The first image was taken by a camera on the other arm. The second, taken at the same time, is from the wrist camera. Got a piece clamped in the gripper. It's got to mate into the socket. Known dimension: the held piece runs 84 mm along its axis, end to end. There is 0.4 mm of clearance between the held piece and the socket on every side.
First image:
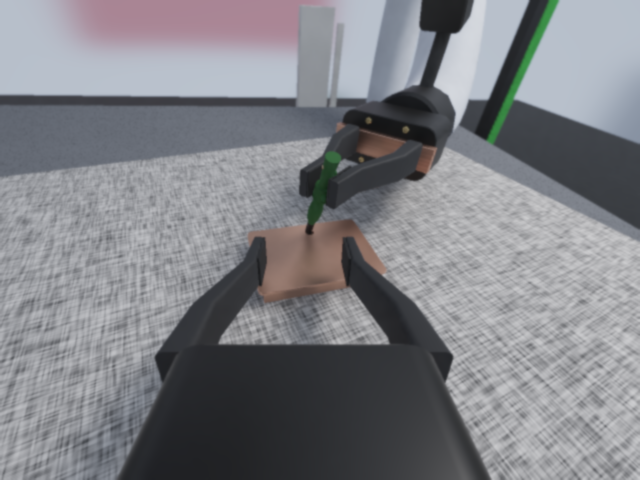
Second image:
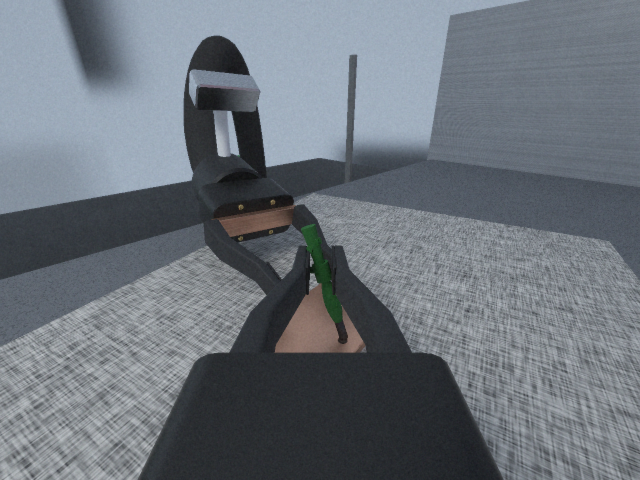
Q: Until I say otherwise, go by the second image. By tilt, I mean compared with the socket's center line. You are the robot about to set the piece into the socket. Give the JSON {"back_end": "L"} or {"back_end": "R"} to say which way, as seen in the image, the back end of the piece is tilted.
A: {"back_end": "L"}
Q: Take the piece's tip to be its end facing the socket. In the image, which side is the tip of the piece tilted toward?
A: Right
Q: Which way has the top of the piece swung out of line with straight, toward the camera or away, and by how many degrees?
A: Away from the camera, 10°
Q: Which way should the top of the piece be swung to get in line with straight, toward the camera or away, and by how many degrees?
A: Toward the camera, 10°
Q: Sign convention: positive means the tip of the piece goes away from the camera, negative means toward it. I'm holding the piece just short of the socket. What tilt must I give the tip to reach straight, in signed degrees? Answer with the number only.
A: 10
